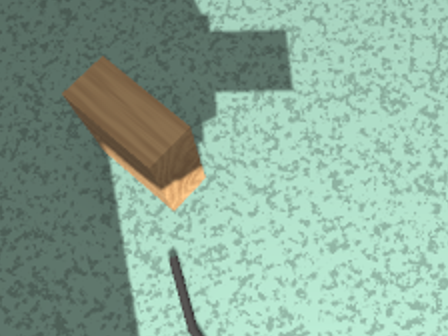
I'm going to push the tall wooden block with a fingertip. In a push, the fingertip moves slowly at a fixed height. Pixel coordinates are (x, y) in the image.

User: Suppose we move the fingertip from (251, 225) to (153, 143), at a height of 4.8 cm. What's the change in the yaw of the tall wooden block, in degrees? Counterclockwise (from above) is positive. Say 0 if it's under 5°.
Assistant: 0
